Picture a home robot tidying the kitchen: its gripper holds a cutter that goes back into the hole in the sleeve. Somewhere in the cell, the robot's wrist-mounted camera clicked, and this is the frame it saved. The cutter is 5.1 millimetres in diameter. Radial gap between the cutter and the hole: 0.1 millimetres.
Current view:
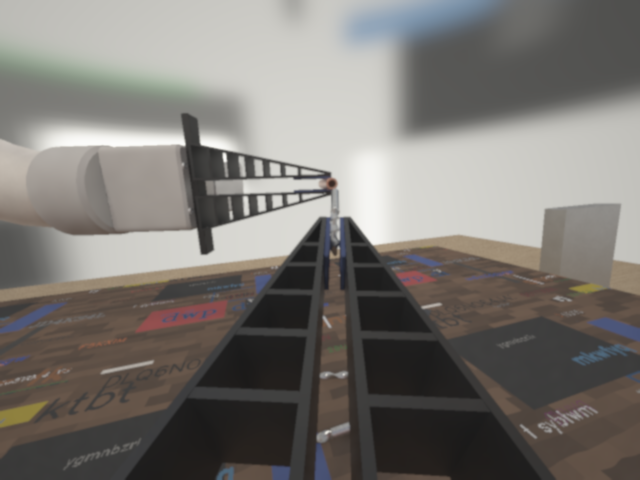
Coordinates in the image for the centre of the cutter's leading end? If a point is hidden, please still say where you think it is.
(335, 192)
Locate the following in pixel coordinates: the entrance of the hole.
(332, 183)
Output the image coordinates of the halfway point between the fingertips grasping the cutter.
(334, 232)
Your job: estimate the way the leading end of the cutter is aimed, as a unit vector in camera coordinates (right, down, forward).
[0.05, -0.51, 0.86]
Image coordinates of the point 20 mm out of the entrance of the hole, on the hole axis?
(337, 183)
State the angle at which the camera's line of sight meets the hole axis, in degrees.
10°
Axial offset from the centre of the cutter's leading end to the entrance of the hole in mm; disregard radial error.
Hard to tell when looking along the axis: roughly 6 to 25 mm. A look from the side would help.
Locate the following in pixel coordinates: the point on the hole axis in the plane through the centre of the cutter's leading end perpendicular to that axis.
(335, 183)
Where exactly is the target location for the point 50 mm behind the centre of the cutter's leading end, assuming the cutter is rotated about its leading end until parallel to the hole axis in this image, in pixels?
(354, 194)
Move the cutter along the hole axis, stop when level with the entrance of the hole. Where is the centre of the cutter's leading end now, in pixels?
(332, 191)
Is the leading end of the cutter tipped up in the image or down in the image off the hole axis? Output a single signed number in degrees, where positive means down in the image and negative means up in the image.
-18
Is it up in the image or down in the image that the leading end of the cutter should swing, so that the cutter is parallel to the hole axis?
Down
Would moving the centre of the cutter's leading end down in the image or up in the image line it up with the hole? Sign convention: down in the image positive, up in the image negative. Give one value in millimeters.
-5.3
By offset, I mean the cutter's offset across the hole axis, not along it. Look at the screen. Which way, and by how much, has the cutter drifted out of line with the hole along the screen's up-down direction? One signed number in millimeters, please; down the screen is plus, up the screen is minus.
+5.3 mm
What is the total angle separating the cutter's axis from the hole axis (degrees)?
21°
